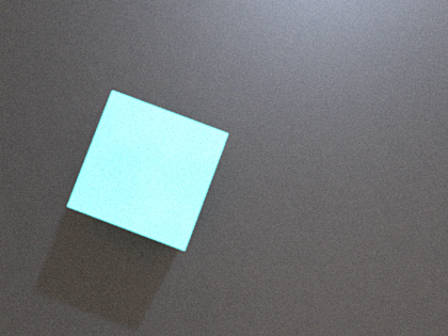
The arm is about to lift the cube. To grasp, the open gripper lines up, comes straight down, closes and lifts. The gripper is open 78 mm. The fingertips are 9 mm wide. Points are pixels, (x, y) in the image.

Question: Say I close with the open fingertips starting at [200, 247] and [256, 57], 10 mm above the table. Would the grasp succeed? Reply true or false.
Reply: false
